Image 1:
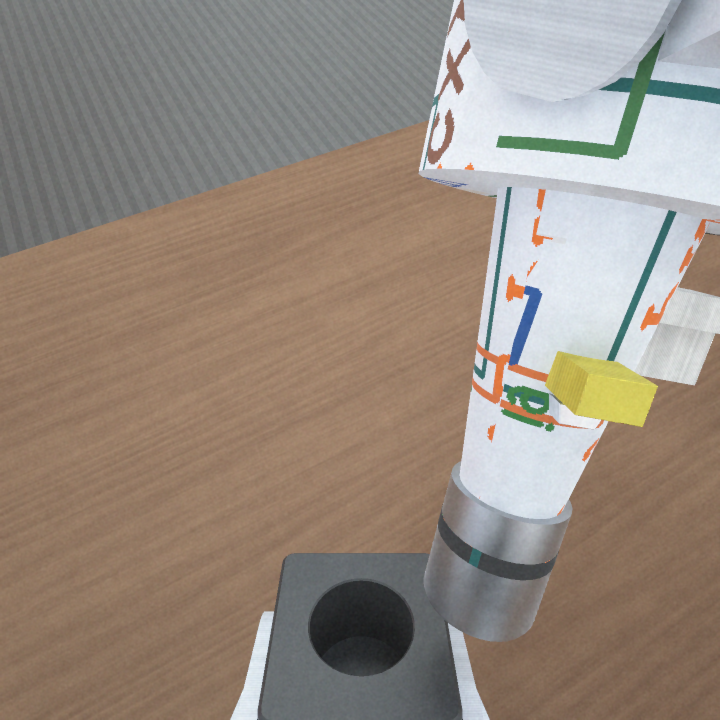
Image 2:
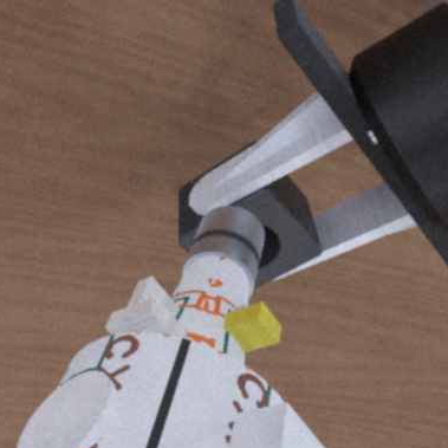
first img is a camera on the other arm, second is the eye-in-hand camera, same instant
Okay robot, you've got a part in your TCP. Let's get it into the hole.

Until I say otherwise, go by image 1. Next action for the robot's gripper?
Swing the part's back end 9° to the left and 12° nearer to the camera, pivoting on its tip. Move the part 19.7 mm to the left and 2.5 mm further from the camera. Then slide it straight in.
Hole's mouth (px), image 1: [361, 622]
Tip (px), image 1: [476, 598]
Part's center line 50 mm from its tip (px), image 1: [566, 303]
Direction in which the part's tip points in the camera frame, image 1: [-0.18, 0.94, 0.28]
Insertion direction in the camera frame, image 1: [0.00, 0.89, 0.45]
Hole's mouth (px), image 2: [249, 248]
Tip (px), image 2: [232, 231]
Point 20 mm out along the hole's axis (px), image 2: [256, 293]
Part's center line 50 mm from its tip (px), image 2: [190, 368]
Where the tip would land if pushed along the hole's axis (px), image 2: [228, 201]
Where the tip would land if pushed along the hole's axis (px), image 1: [468, 651]

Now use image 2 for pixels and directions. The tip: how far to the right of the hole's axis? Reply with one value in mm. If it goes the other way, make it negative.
-4.4

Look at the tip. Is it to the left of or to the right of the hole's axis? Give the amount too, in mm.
Left, 4.4 mm
